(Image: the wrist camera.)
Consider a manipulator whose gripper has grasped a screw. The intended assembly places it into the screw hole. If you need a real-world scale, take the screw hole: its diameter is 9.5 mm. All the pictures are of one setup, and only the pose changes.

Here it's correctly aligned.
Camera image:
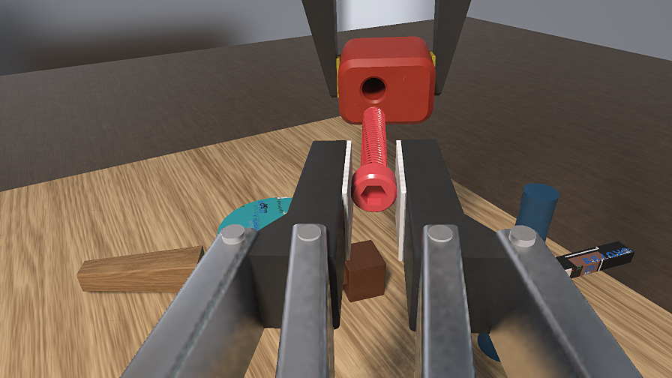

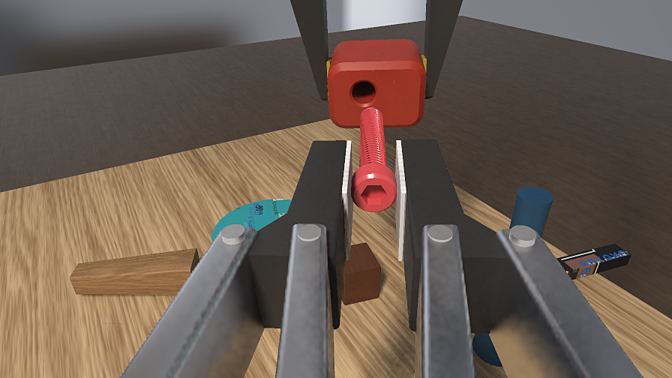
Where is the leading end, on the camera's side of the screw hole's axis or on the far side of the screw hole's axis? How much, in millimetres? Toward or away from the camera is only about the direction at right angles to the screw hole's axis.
0.1 mm to the camera's side
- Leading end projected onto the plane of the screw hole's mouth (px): (371, 93)
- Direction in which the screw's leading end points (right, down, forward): [0.05, -0.56, 0.83]
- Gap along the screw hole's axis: 22.2 mm

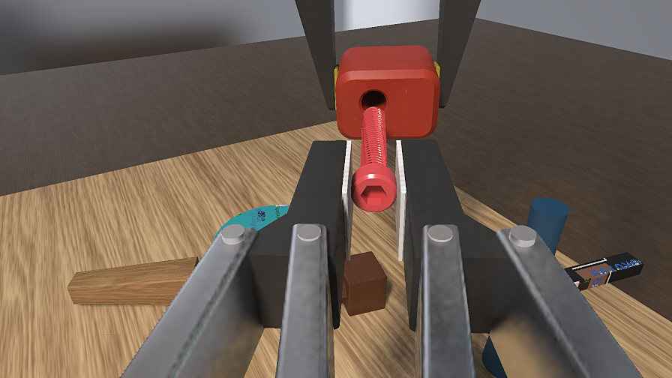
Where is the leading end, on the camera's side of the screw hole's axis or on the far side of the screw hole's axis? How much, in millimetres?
0.1 mm to the far side
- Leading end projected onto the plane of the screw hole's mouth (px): (373, 104)
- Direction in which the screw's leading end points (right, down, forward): [0.07, -0.56, 0.82]
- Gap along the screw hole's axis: 11.0 mm
